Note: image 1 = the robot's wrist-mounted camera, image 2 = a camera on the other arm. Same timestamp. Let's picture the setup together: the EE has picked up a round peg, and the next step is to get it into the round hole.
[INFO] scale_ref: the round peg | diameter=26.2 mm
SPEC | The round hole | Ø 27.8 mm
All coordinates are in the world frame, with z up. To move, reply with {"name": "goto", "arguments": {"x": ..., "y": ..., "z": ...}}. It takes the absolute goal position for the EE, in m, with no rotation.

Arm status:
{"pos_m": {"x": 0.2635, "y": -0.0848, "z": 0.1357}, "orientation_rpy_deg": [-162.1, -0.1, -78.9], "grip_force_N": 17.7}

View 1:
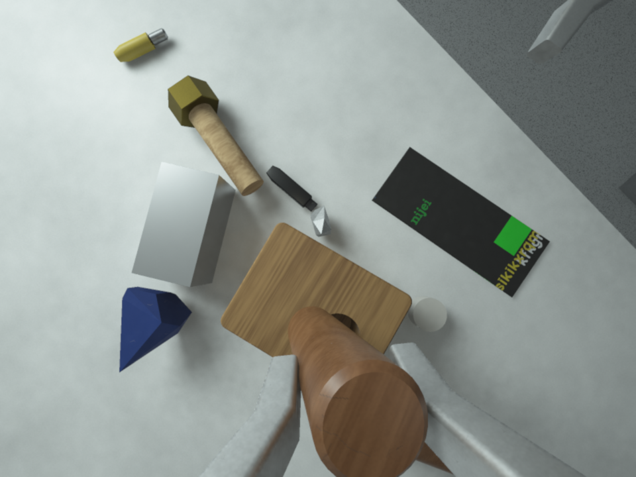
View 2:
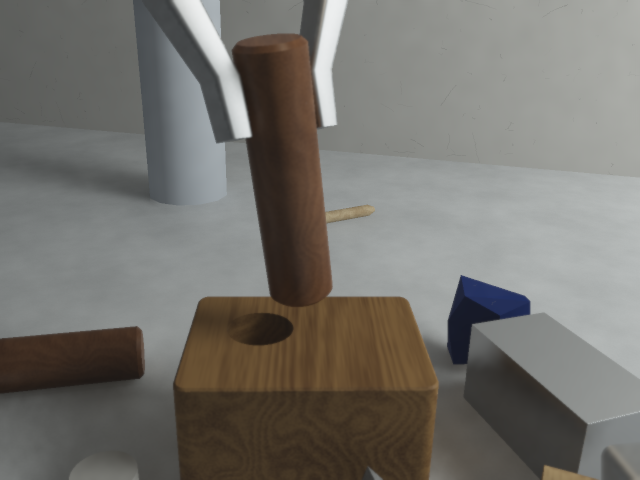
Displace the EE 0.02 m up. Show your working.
Now at {"x": 0.2635, "y": -0.0848, "z": 0.1357}
Move by {"x": 0.0000, "y": 0.0000, "z": 0.0200}
x: 0.2635 + 0.0000 = 0.2635
y: -0.0848 + 0.0000 = -0.0848
z: 0.1357 + 0.0200 = 0.1557
Final answer: {"name": "goto", "arguments": {"x": 0.2635, "y": -0.0848, "z": 0.1557}}
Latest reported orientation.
[-162.1, -0.1, -78.9]
